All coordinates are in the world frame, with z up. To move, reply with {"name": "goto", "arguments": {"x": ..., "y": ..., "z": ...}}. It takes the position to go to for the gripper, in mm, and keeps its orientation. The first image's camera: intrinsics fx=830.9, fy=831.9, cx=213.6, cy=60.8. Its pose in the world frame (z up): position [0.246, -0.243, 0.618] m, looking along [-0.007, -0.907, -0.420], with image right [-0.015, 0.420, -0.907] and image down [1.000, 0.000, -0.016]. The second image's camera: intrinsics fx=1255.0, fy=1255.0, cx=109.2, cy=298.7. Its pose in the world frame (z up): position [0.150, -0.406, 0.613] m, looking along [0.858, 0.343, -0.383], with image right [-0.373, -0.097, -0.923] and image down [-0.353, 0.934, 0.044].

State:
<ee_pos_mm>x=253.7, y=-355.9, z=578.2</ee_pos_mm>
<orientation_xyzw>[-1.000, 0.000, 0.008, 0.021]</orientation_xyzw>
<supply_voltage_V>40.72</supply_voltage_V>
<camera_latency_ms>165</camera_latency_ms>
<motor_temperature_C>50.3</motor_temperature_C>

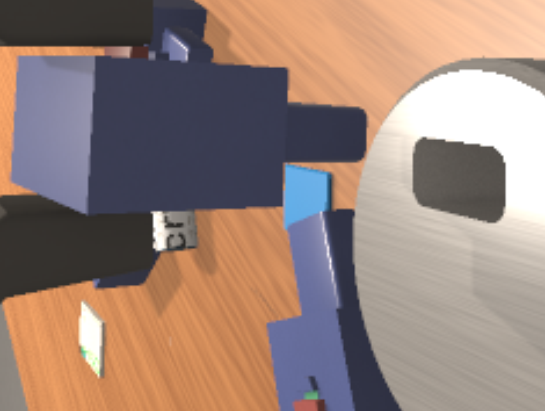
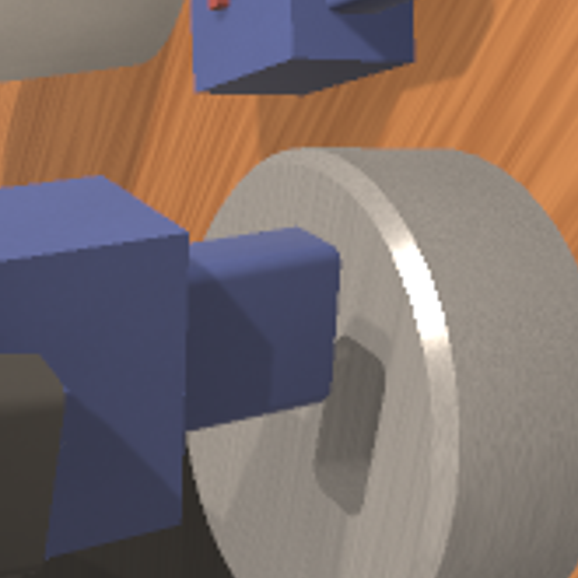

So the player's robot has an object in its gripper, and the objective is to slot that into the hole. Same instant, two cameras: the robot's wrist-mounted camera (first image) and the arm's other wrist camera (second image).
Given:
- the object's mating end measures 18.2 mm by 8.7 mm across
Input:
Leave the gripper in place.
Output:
{"name": "goto", "arguments": {"x": 253.7, "y": -355.9, "z": 578.2}}
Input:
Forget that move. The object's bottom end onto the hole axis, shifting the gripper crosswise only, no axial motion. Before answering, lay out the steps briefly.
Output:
Now at x=253.7, y=-355.9, z=578.2
Move by x=6.1, y=17.3, z=0.0
x: 253.7 + 6.1 = 259.8
y: -355.9 + 17.3 = -338.6
z: 578.2 + 0.0 = 578.2
Answer: {"name": "goto", "arguments": {"x": 259.8, "y": -338.6, "z": 578.2}}
